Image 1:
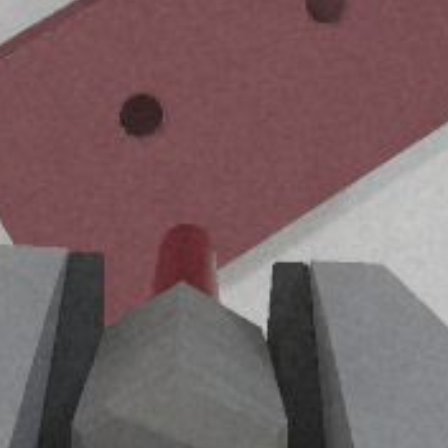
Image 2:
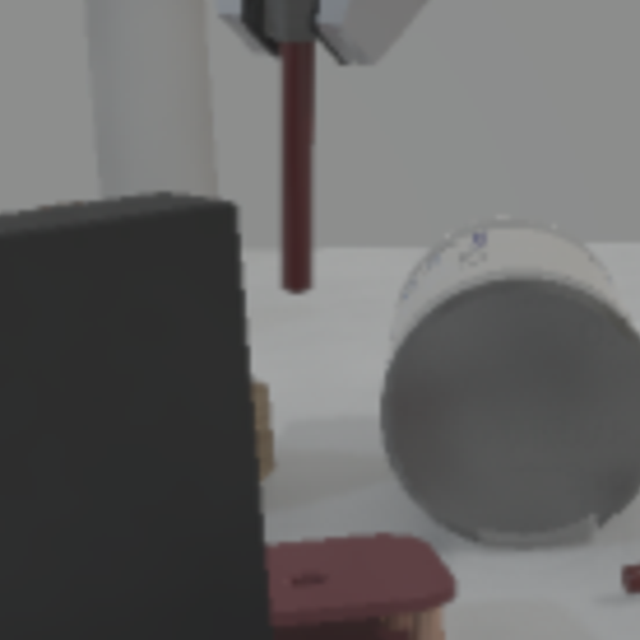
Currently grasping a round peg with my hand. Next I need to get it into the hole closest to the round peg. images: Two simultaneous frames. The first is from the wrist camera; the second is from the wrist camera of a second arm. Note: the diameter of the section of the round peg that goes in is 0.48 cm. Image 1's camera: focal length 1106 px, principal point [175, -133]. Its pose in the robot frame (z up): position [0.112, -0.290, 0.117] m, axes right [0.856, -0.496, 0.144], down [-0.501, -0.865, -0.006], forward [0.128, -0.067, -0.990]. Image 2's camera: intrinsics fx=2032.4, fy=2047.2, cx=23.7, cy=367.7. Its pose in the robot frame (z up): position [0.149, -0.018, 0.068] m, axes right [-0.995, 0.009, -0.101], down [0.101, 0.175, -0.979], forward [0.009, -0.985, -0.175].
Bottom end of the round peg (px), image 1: [186, 251]
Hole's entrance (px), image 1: [142, 117]
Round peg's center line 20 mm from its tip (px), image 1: [185, 299]
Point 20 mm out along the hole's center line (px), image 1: [163, 157]
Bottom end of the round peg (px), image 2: [296, 288]
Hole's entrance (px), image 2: [307, 579]
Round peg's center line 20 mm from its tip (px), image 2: [297, 162]
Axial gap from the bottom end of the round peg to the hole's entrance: 45 mm
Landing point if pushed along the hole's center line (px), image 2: [319, 576]
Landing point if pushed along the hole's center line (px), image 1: [131, 131]

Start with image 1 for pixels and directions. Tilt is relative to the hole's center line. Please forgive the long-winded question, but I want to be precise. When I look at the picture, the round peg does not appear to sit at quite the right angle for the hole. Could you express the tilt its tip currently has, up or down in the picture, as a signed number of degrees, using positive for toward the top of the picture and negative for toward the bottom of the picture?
-10°

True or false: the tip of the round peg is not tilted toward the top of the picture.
True

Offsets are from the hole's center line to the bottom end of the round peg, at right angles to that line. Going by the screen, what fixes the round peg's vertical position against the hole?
Bring it higher

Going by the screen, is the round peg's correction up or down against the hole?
The correction is up on the screen.

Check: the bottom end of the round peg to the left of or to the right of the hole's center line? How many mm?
1 mm left

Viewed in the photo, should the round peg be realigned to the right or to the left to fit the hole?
Right

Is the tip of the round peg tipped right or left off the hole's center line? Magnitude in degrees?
9 degrees right

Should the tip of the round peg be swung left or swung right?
It should be swung left.

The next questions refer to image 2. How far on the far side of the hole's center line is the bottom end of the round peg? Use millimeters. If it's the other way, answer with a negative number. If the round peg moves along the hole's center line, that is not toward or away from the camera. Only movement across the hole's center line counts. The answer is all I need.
1

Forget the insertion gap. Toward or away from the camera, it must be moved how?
Toward the camera
